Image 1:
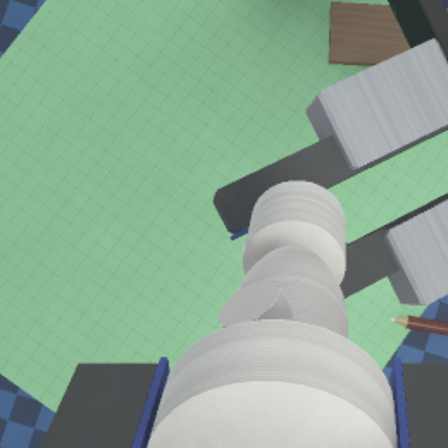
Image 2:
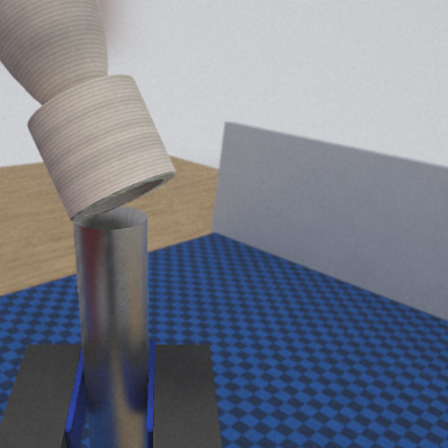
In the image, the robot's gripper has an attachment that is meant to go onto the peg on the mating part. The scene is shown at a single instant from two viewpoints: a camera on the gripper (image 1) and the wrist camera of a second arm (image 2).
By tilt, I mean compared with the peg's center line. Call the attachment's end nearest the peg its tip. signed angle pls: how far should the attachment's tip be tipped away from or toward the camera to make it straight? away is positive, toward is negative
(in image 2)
+24°
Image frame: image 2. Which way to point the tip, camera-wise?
Away from the camera.
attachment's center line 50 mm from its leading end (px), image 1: x=281, y=382
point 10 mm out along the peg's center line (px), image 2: x=107, y=161
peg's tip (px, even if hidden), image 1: x=280, y=247
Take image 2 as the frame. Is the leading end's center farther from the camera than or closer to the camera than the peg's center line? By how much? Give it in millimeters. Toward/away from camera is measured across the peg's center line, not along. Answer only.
closer, 6 mm
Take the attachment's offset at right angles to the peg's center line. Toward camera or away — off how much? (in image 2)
6 mm toward the camera.
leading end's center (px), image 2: x=124, y=198
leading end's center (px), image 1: x=298, y=222
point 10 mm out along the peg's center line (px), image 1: x=282, y=247
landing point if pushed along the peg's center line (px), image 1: x=296, y=223
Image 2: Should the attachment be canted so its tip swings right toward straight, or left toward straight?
Left
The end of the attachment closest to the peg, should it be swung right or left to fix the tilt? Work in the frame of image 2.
It should be swung left.
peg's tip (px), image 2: x=110, y=217
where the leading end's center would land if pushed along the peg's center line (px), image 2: x=125, y=227
